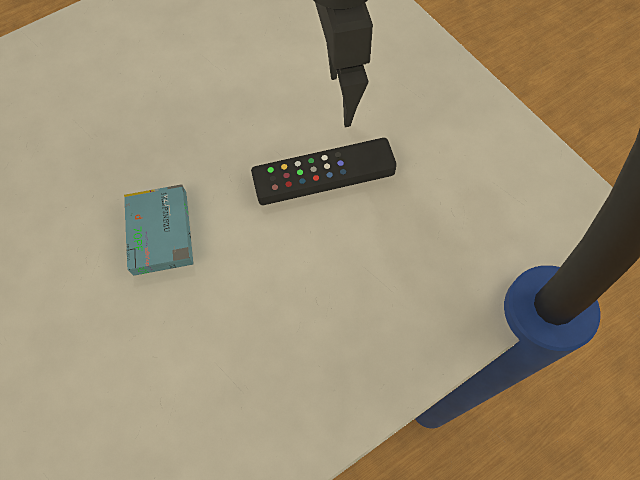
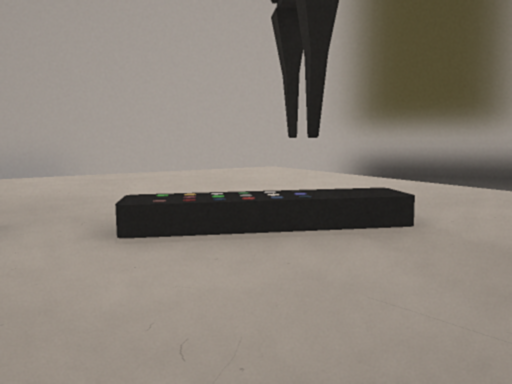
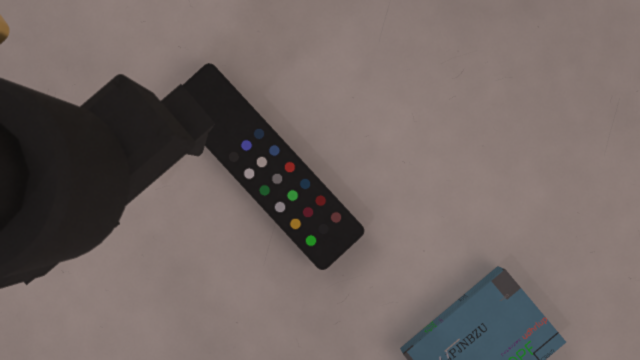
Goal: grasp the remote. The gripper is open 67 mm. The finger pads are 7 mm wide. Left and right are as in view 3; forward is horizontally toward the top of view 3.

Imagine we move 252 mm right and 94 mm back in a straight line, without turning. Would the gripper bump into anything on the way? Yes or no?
No
